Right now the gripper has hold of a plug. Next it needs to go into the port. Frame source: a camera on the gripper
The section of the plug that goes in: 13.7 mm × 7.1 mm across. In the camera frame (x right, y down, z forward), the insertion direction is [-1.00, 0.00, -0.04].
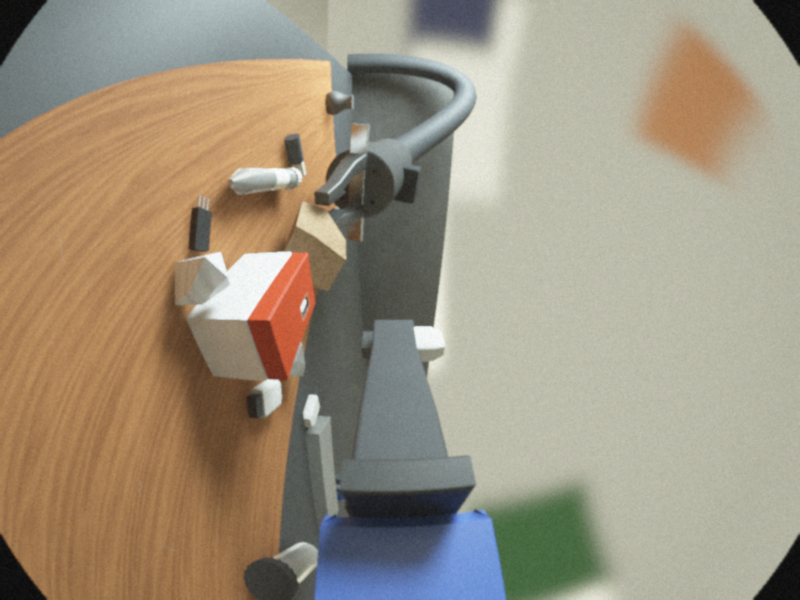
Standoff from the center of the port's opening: 32 mm
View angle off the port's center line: 73.4 degrees
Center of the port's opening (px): x=305, y=306
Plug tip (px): x=362, y=344

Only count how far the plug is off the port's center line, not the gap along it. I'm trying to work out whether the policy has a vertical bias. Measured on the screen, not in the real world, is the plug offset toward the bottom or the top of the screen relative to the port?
Bottom

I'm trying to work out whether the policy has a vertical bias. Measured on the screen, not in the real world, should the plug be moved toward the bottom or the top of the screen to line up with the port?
Top
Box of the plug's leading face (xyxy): [361, 331, 363, 357]
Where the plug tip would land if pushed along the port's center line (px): x=304, y=343
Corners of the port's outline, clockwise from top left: x=306, y=293, x=308, y=305, x=303, y=319, x=300, y=307

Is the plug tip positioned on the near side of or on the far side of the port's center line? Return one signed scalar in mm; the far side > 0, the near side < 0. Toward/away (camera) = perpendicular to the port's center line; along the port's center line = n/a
-2

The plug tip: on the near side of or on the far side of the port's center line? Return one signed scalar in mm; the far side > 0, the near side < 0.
-2
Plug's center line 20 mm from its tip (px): x=399, y=344
